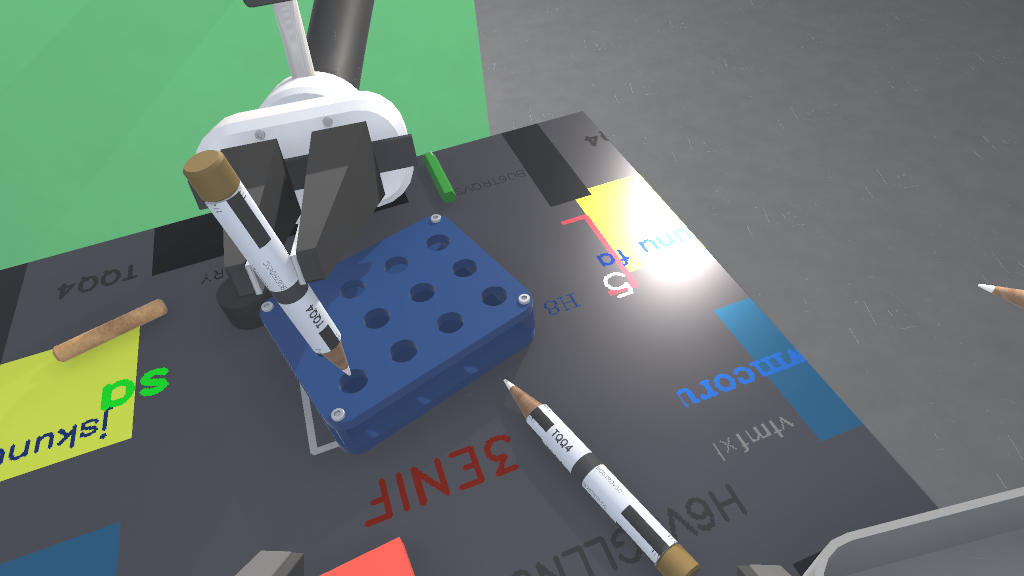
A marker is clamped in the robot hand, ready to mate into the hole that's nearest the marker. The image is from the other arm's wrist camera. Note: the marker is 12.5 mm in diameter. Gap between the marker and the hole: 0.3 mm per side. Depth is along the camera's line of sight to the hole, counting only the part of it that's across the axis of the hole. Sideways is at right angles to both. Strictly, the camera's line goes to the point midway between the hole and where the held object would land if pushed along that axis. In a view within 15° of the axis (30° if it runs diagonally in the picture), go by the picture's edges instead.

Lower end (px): [349, 374]
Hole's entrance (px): [353, 381]
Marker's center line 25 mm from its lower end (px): [325, 340]
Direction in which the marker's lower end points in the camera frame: [0.19, 0.65, 0.73]
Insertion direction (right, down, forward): [0.08, 0.68, 0.73]
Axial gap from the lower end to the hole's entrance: 8.4 mm
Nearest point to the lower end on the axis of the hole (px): [348, 370]
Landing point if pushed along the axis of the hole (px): [354, 385]
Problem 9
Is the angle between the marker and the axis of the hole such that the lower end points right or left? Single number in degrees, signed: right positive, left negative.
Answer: 6
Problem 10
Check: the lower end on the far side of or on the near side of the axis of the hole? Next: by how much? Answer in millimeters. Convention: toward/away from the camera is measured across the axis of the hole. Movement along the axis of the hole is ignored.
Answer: Near side, 2.6 mm
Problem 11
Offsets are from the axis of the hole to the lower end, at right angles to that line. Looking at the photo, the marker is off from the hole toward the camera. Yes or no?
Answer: Yes
